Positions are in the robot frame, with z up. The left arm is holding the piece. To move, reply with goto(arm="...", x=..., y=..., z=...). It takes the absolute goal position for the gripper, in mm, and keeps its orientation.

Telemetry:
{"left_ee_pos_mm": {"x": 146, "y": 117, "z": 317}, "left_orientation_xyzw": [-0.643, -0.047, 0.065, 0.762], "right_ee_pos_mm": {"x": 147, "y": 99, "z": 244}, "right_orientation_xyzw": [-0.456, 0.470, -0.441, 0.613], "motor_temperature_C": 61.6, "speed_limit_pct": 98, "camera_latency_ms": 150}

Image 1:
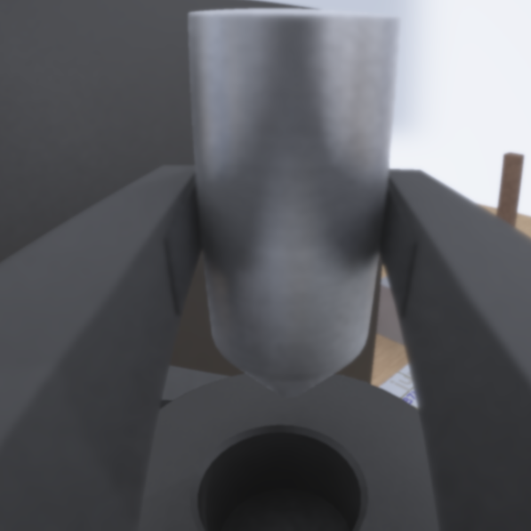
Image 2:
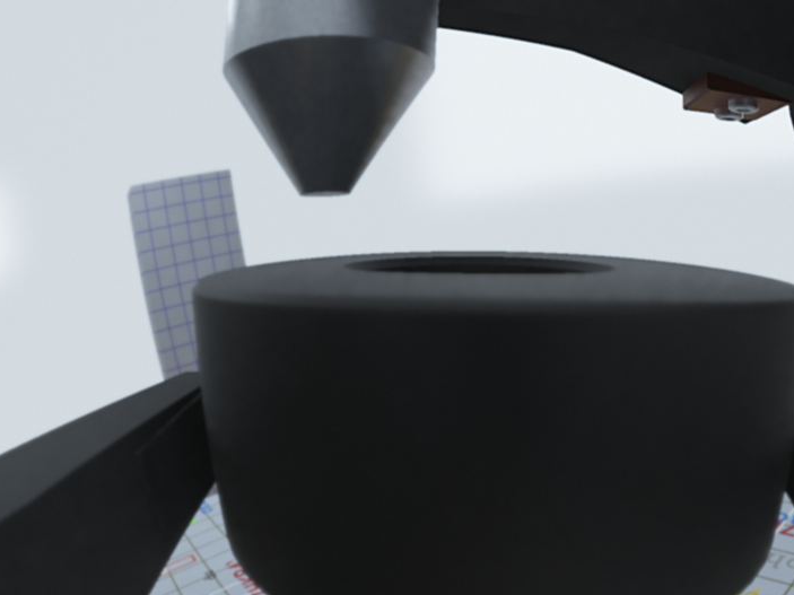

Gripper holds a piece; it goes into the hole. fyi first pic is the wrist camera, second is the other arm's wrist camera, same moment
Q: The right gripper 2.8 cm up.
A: goto(arm="right", x=147, y=99, z=272)
